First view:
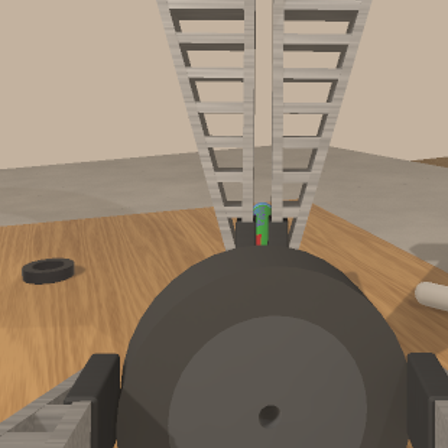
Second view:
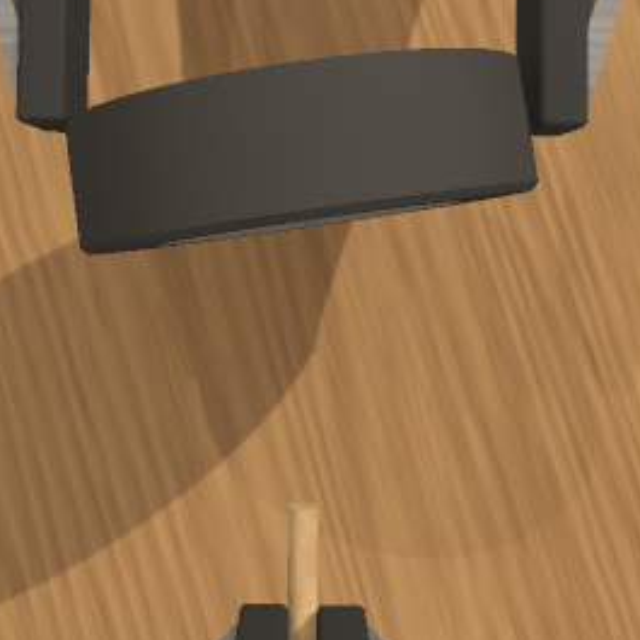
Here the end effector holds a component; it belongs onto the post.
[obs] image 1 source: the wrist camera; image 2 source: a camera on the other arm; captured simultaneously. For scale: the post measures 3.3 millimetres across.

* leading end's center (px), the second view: (310, 223)
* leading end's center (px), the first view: (257, 378)
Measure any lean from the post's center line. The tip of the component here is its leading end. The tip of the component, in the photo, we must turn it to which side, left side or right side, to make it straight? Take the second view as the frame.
left
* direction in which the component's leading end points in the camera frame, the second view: [0.14, 0.98, -0.10]
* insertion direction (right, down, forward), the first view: [-0.02, 0.01, 1.00]
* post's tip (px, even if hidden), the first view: (261, 312)
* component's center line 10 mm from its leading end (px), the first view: (266, 404)
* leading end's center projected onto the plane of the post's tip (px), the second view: (307, 504)
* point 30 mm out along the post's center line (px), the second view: (306, 228)
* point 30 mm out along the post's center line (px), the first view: (260, 371)
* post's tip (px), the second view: (303, 506)
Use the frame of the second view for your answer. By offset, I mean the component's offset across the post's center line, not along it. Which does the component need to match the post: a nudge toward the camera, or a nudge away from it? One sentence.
It needs a nudge toward the camera.
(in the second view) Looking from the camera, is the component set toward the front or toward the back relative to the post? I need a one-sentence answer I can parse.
It is set toward the back.
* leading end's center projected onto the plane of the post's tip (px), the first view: (259, 316)
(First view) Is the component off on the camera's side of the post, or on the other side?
the other side
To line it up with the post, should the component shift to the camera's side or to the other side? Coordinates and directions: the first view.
the camera's side
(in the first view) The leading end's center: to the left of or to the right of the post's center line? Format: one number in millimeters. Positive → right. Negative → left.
0
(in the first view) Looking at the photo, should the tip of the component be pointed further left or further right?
It should be pointed further right.
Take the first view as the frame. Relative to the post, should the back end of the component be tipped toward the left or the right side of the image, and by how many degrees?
Toward the left side, 8.8 degrees
